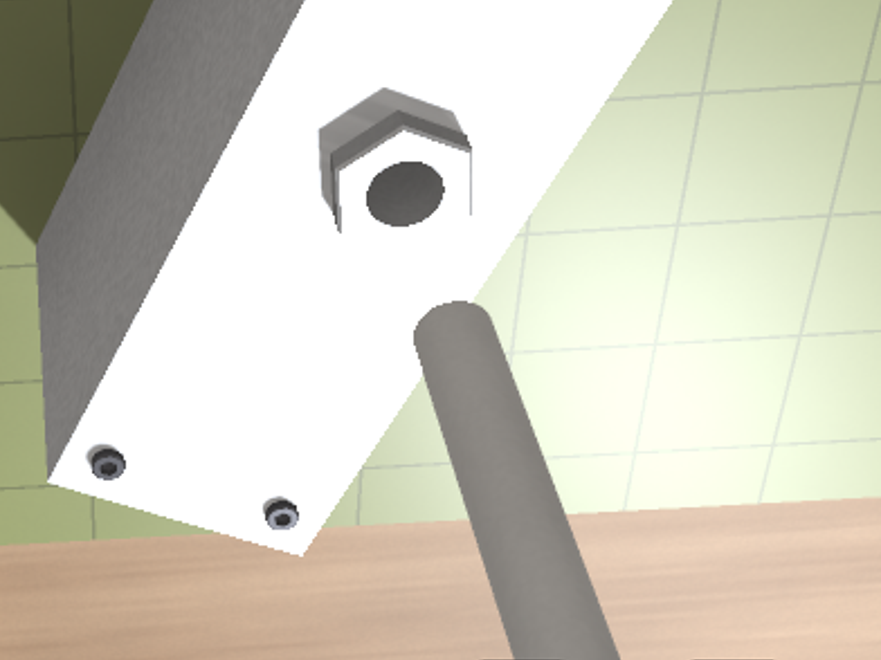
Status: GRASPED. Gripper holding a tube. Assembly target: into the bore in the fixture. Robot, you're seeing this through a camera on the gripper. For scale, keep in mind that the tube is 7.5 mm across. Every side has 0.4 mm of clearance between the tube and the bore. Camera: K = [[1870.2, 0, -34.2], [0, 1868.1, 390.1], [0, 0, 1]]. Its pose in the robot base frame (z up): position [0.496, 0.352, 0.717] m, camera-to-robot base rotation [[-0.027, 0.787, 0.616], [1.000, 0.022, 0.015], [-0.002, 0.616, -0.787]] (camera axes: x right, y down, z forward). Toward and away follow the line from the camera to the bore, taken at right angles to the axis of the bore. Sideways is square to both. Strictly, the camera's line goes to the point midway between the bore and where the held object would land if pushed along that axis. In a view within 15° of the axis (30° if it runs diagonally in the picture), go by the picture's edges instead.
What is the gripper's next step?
It's lined up and straight, so guide it straight in.
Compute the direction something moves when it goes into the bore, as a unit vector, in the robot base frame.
[0.00, 0.00, -1.00]
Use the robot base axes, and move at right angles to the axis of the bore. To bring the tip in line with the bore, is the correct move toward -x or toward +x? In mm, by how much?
-x, 0.1 mm
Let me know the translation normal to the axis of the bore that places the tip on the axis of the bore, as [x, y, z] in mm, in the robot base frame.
[-0.1, 0.0, 0.0]
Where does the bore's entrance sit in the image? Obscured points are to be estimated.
(405, 194)
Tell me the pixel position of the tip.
(452, 332)
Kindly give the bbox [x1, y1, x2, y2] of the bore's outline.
[365, 160, 444, 227]
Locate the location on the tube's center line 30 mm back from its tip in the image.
(528, 550)
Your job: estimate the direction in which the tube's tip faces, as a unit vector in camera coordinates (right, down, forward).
[0.00, -0.61, 0.79]
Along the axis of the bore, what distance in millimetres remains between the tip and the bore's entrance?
24.3 mm
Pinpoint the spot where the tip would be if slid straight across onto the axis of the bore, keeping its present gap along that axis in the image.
(452, 332)
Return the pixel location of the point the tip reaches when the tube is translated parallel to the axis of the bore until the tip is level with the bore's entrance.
(405, 194)
